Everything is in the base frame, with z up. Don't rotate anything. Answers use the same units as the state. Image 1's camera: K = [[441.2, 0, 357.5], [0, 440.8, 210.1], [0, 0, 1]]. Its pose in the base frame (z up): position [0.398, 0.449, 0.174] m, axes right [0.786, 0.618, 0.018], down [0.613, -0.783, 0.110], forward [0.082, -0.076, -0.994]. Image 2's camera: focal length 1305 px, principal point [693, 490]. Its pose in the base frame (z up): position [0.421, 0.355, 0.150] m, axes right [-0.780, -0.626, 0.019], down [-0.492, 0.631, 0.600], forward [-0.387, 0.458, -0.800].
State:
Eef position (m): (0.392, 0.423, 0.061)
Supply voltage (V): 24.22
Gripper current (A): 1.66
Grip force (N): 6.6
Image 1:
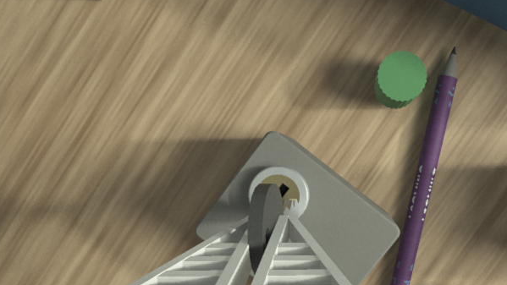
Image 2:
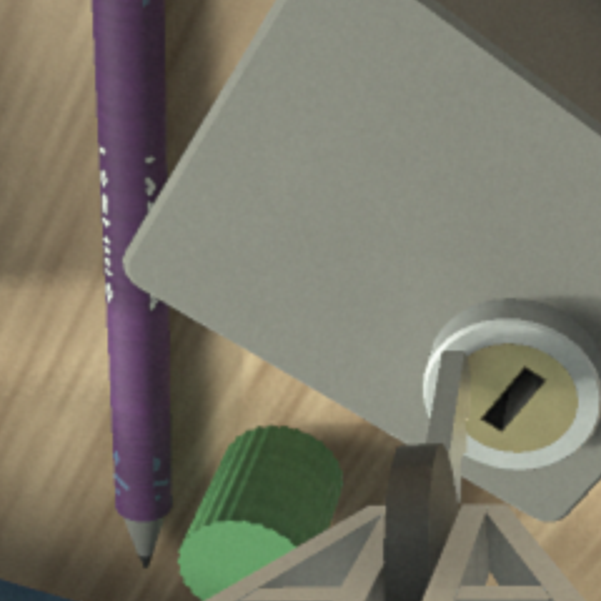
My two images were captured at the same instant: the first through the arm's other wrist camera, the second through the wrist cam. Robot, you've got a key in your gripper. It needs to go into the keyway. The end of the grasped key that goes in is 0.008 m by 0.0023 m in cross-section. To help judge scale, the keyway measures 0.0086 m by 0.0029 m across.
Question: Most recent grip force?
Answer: 6.6 N
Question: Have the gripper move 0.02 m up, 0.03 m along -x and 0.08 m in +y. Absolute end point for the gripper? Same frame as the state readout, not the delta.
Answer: (0.362, 0.503, 0.081)
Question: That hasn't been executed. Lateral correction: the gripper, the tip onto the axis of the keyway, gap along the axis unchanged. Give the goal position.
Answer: (0.385, 0.423, 0.061)
